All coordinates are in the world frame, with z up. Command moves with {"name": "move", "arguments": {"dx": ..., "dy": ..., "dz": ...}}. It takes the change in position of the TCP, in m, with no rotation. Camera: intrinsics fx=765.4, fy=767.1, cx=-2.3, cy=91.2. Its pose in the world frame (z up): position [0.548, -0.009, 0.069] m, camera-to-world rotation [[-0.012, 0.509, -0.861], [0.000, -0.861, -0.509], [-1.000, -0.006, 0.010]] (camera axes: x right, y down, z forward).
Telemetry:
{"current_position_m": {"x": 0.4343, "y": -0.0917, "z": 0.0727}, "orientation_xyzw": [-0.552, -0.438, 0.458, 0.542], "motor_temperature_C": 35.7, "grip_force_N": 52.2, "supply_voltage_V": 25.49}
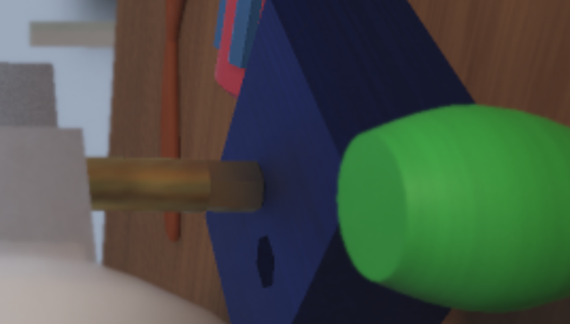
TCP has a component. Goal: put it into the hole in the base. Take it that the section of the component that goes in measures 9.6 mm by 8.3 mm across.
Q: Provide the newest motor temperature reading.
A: 35.7 C
